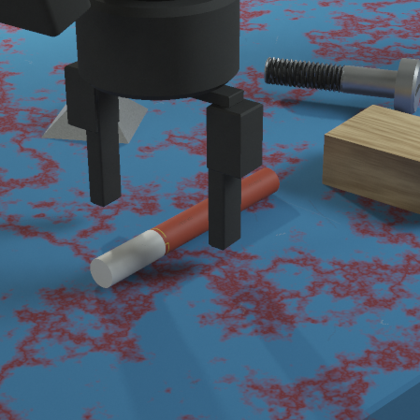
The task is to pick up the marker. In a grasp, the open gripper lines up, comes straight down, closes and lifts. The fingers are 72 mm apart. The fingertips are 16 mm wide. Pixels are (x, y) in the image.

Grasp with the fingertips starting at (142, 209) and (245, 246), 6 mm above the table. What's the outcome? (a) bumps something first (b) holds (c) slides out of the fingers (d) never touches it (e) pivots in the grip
b
